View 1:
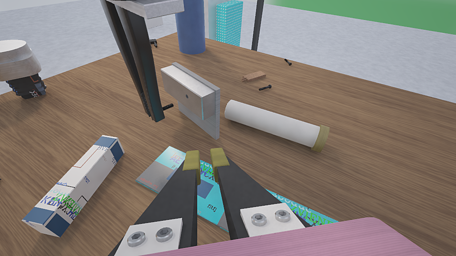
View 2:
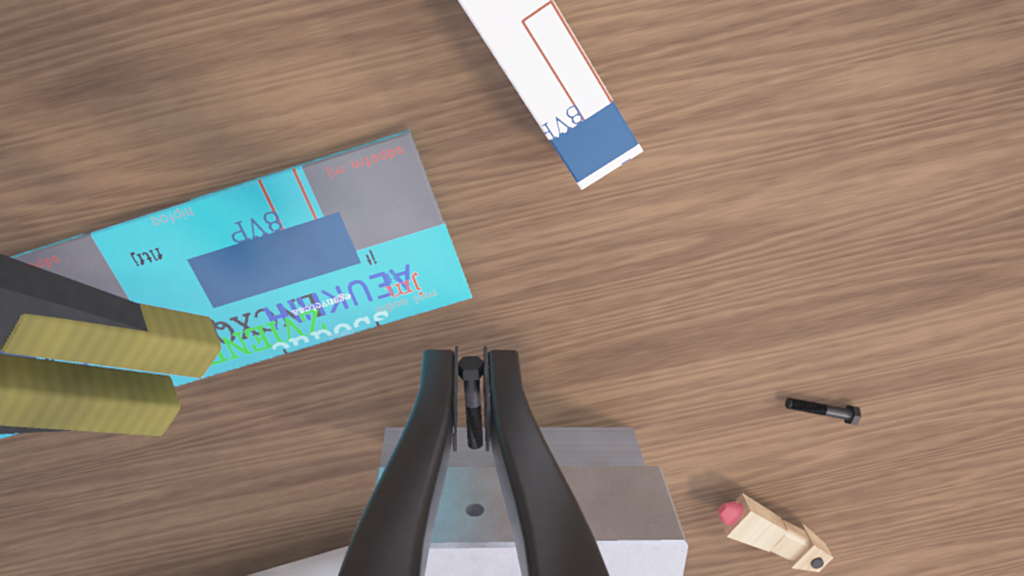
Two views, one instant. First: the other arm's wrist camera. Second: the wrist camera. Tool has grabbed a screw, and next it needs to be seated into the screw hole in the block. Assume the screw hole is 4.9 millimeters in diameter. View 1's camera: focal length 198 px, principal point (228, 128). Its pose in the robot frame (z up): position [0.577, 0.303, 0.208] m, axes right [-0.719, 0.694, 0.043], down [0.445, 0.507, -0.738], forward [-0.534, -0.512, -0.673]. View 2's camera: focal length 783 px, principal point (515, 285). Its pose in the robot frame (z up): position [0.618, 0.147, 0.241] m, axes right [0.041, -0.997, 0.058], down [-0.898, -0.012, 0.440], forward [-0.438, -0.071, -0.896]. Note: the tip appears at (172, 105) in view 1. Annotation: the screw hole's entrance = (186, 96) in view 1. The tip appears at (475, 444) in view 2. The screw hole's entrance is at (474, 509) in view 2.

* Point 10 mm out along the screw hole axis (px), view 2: (475, 479)
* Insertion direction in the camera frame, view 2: [-0.04, 0.90, 0.44]
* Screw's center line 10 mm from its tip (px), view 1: (164, 108)
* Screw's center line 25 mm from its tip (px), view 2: (470, 363)
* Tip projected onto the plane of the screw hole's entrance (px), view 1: (187, 98)

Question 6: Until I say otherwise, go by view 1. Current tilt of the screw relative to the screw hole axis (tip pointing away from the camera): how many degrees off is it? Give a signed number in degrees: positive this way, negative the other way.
6

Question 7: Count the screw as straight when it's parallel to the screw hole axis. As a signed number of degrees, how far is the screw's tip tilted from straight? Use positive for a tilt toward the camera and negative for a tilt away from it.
-6°
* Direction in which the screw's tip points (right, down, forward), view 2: [0.02, 0.86, 0.51]

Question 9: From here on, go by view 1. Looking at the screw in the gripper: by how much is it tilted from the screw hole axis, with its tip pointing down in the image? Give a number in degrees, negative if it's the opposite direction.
1
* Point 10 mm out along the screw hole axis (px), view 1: (179, 99)

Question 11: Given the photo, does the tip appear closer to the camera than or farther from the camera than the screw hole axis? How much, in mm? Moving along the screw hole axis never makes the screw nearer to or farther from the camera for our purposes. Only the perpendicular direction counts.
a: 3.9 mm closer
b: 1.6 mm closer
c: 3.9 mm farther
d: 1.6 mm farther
d

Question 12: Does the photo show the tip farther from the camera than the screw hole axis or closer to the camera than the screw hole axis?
Farther
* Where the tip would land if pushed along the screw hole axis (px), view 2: (474, 502)
